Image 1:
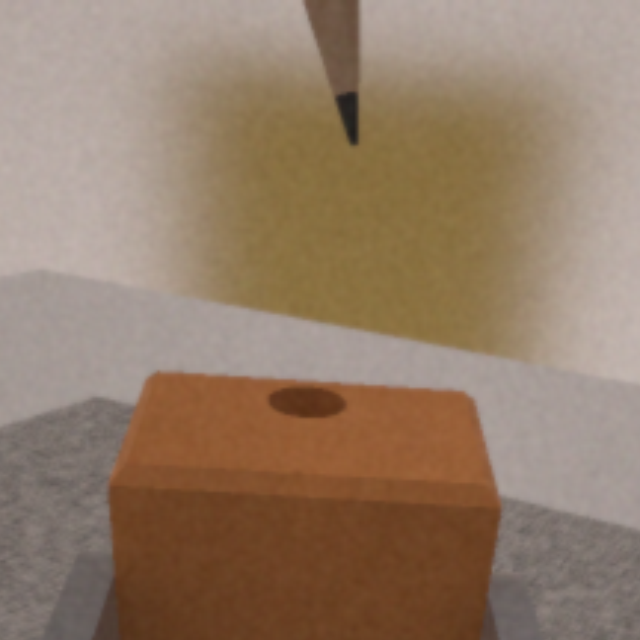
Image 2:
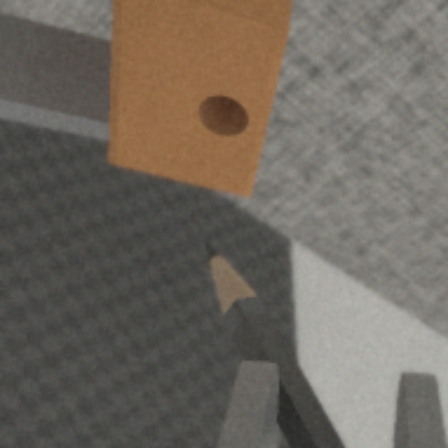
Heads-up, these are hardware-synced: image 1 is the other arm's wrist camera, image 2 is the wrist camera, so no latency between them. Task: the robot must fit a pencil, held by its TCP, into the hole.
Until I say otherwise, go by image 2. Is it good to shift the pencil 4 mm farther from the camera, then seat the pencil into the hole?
No. That move goes the wrong way. Tilt the pencil's tail end 24.9° left and 13.3° farther from the camera, pivoting on its leading end. Shift the pencil 4 mm closer to the camera. Then guide it straight in.
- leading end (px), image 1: [354, 144]
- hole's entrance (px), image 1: [307, 401]
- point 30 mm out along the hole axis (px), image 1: [319, 105]
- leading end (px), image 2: [207, 244]
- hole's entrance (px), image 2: [223, 116]
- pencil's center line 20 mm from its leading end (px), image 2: [251, 324]
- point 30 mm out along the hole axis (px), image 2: [205, 245]
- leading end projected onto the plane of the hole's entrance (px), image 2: [223, 132]
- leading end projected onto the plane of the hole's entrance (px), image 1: [338, 402]
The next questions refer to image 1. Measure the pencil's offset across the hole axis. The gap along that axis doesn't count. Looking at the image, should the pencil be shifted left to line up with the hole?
Yes
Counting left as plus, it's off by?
-4 mm
